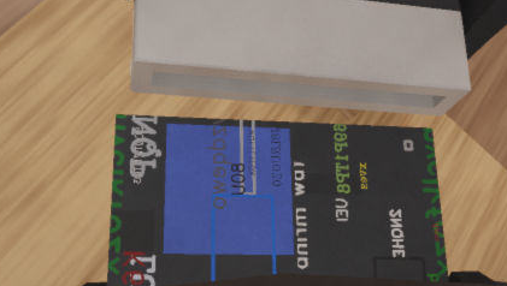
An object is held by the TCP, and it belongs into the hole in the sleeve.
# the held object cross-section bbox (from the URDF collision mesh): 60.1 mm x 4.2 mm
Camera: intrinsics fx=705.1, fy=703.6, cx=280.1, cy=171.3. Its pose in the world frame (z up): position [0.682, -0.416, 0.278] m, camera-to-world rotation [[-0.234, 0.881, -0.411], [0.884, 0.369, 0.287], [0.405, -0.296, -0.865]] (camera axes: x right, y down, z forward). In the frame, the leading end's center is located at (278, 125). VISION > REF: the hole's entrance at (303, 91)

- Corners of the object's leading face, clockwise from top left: (115, 113), (432, 127), (424, 135), (116, 122)
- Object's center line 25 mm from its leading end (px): (282, 254)
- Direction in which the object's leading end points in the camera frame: [-0.03, -0.94, 0.33]
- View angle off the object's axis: 67°
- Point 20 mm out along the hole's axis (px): (307, 182)
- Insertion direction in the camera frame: [-0.03, -0.94, 0.33]
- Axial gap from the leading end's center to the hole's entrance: 11.6 mm
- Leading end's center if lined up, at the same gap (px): (305, 143)
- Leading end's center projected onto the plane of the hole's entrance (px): (276, 70)
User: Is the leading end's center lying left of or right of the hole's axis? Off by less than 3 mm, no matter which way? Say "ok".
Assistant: Left
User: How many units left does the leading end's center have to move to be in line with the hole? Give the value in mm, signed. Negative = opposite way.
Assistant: -5.2
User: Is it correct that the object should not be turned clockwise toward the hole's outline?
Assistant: No
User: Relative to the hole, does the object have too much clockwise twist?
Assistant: No.
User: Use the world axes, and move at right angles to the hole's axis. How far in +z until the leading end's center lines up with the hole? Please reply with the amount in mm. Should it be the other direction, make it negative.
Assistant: -6.6
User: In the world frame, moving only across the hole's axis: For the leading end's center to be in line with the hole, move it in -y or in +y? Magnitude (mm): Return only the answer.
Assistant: +y, 8.6 mm
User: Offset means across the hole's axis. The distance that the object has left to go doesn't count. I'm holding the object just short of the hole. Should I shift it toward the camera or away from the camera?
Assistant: I should shift it away from the camera.
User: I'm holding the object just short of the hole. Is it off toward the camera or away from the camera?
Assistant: It's off toward the camera.
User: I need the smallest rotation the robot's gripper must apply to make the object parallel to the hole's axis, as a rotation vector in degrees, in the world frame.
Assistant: [0, 0, 0]
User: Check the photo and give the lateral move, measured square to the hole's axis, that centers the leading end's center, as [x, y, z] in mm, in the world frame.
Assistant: [-2.4, 8.6, -6.6]
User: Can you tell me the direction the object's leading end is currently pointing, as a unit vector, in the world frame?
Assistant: [-0.96, -0.28, -0.02]
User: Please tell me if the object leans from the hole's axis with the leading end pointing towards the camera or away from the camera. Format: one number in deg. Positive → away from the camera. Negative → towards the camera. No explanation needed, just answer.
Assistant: 0
